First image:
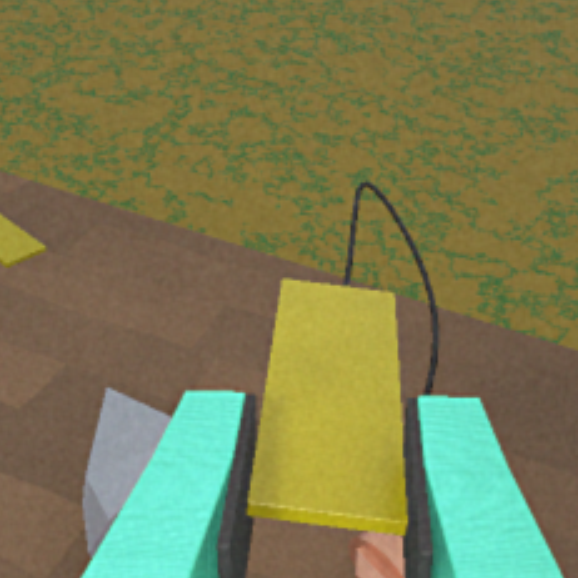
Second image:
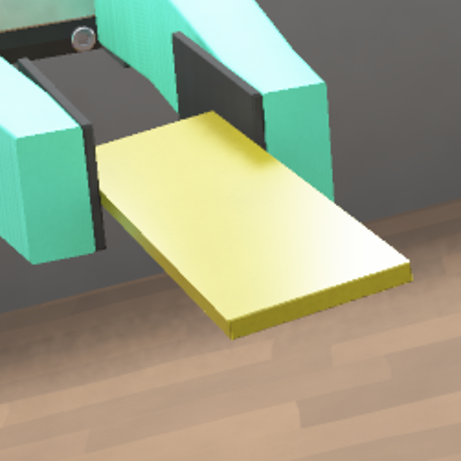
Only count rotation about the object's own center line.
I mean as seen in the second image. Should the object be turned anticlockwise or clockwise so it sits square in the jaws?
clockwise
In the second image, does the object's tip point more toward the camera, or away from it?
toward
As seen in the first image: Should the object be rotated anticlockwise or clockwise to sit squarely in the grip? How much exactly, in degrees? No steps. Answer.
anticlockwise, 7°
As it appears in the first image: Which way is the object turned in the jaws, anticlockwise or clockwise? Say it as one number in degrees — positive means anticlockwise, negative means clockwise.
-7
